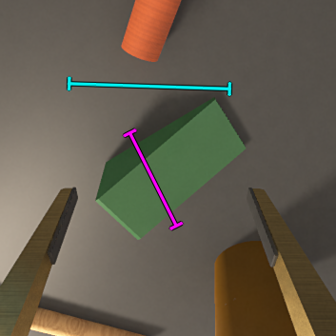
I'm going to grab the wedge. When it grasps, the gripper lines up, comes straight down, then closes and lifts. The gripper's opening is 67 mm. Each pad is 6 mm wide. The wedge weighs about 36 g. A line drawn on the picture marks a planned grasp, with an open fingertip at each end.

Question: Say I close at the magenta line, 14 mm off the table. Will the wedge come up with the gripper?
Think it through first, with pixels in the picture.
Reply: Open fingertips: [129, 132] and [176, 225]
Way in: clear.
The fingers overlap it by 11 mm from their tips.
Width at the pads: 35 mm
Once gripped, the pads press on it about 15° from head-on.
Weight: about 36 g
Center of mass: [159, 173], 3 mm horizontally from the middle of where it's gripped
The pads can hold that.
Answer: Yes
